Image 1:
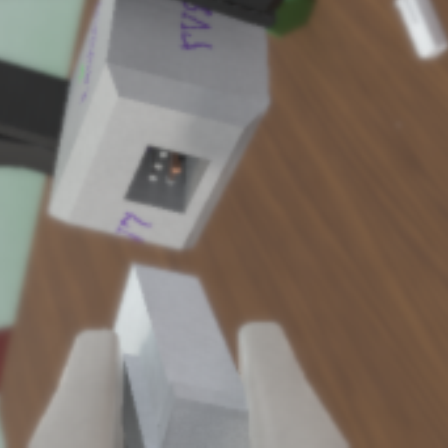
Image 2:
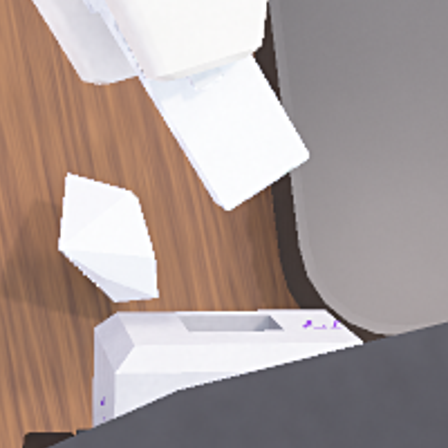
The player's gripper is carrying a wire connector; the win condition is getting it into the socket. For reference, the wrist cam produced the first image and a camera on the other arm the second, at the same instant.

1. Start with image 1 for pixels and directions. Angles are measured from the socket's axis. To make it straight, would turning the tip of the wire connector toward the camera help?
Yes

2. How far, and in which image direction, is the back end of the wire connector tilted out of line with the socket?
10.8° to the right

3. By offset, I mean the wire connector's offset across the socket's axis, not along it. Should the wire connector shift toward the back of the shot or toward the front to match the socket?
Toward the front

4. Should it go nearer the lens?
Yes
